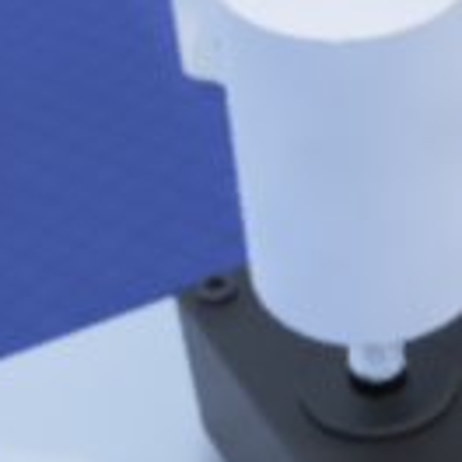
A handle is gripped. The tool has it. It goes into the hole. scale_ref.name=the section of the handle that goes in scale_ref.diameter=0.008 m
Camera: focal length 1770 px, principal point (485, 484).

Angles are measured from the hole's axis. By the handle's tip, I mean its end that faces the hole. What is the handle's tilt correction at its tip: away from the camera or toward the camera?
The tip needs 6° toward the camera.
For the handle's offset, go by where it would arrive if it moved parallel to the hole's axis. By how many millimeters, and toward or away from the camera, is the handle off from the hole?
1.7 mm away from the camera.
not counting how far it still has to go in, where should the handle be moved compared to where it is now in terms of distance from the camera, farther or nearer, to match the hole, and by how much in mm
nearer, 1.7 mm
